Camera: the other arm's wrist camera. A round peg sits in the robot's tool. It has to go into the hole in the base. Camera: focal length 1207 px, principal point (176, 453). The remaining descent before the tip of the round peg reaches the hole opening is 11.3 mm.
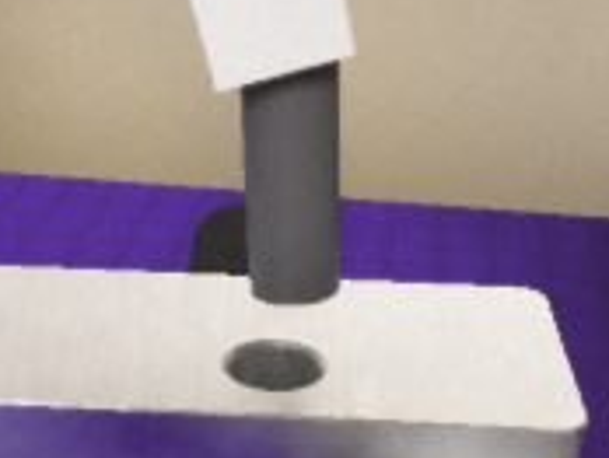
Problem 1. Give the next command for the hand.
Swing the round peg's rear end 5° right and 3° toward the camera, pivoting on its leading end. Move the round peg 2.3 mm left and 2.8 mm toward the camera. Then push it straight in.
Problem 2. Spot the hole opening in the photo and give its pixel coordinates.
(274, 364)
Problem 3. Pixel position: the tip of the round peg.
(294, 288)
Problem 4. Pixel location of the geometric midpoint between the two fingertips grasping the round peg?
(280, 38)
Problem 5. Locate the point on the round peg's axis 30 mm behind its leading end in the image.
(289, 79)
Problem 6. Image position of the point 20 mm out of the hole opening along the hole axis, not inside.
(281, 240)
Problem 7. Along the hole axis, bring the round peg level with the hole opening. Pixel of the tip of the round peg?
(290, 355)
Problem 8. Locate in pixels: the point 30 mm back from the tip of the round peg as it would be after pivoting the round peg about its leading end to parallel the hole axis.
(307, 82)
